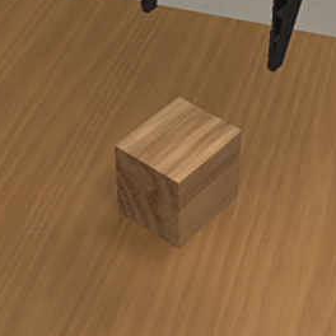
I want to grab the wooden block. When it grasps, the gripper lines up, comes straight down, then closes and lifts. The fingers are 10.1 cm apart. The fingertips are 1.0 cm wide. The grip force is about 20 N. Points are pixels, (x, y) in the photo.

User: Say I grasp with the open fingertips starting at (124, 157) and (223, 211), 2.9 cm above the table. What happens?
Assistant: It's held firmly, and lifts cleanly.
